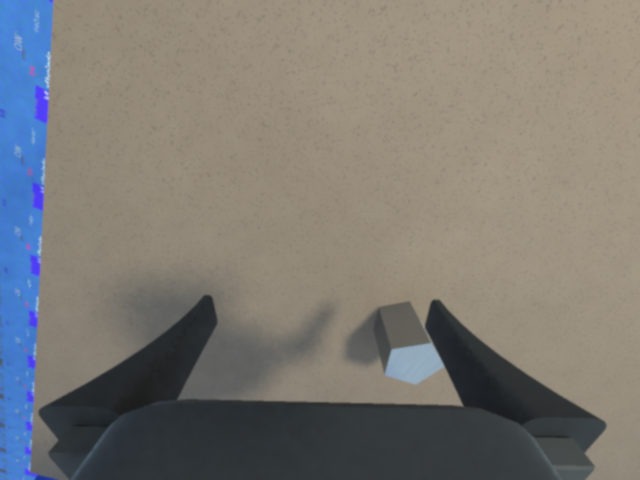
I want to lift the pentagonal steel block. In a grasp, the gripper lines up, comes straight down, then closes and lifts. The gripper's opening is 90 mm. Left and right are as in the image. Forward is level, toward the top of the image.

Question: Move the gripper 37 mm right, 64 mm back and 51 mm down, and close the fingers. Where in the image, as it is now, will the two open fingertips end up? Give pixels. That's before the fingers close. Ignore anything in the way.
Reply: [310, 330] and [434, 332]

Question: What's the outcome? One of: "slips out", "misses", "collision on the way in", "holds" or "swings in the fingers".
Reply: holds

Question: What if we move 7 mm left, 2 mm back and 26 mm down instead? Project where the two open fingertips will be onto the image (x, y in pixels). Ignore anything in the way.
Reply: [223, 278] and [394, 281]

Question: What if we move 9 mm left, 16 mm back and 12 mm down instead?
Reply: [213, 317] and [393, 320]
